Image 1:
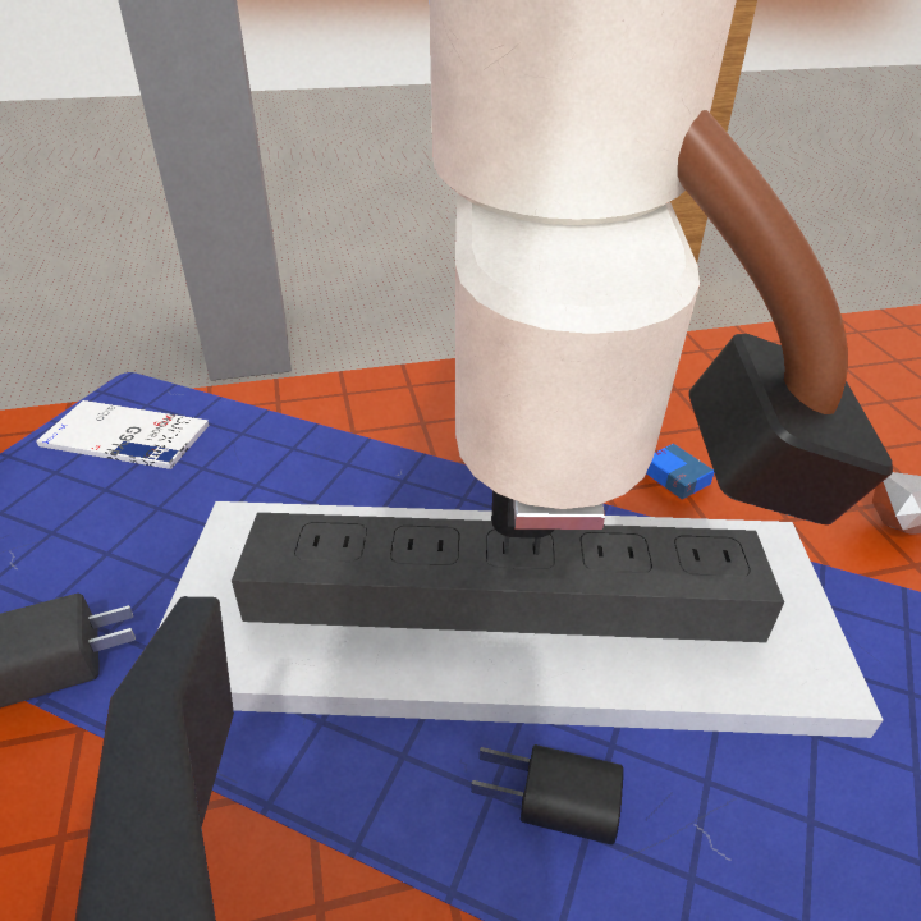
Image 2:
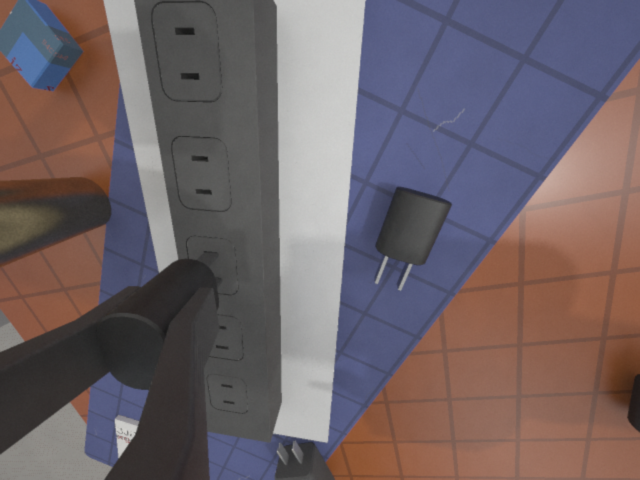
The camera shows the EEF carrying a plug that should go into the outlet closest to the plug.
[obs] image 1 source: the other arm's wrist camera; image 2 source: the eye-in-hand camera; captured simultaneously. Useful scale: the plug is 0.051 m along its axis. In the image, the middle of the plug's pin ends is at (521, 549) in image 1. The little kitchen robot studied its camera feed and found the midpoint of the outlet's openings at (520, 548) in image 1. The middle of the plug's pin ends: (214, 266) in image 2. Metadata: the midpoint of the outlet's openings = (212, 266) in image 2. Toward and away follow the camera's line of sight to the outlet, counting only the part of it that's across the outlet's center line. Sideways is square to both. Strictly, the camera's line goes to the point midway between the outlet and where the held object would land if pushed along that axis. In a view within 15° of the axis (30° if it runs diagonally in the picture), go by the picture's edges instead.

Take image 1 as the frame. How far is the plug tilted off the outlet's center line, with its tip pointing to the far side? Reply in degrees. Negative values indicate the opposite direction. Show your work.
Tip at (521, 549)
10 mm back along its center line: (522, 534)
If it were straight, that would be at (522, 532)
The difference has a component of 1.9 px to the near side
At about 1.71 px/mm, that's 1.9 / 1.71 = 1.1 mm
Its back end leans asin(1.1 / 10) = 6° that way, so its tip points to the far side
Answer: 6
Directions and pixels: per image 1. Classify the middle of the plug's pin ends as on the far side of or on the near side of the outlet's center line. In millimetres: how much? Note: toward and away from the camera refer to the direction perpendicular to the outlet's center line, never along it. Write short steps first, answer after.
Image 1: tip at (521, 549), outlet at (520, 548)
Image 2: tip at (214, 266), outlet at (212, 266)
Let g be the gap along the axis, d the offset away from image 1's camera, and s the offset to the right in image 1
s ≈ 0.4 mm
In image 1 it looks -0.3 mm out along the axis: 0.7 g + 0.71 d = -0.3
In image 2 it looks 0.4 mm across the axis (down is positive): -0.74 d - 0.67 s = 0.4
Solving: g = 0.5 mm, d = -0.9 mm
Answer: near side, 0.9 mm
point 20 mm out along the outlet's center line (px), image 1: (523, 513)
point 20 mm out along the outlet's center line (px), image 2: (184, 290)
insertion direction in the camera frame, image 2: [0.13, -0.35, 0.93]
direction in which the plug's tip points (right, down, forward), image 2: [0.02, -0.36, 0.93]
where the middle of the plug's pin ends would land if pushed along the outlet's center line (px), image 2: (214, 266)
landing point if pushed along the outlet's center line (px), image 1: (521, 550)
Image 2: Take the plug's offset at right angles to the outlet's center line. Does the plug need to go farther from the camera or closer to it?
Farther from the camera, by 0.9 mm.
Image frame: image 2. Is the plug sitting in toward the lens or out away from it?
in
